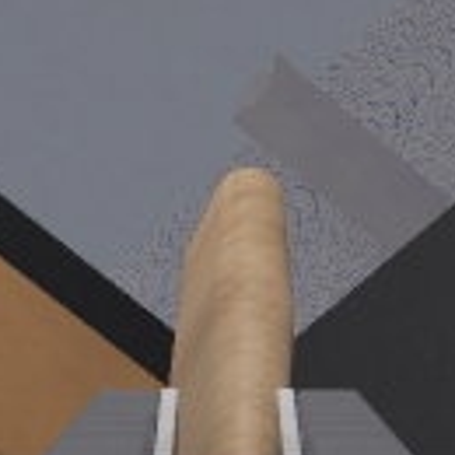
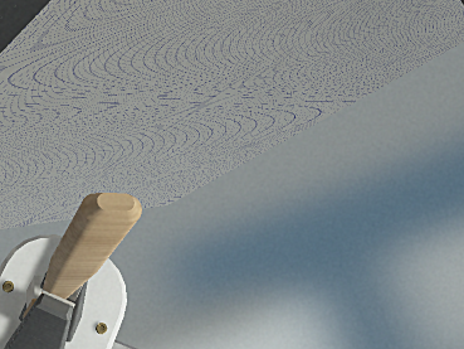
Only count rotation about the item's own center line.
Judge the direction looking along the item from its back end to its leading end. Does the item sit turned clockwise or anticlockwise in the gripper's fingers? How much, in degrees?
clockwise, 25 degrees

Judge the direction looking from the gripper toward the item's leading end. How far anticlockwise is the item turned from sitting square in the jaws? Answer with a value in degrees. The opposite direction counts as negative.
-25
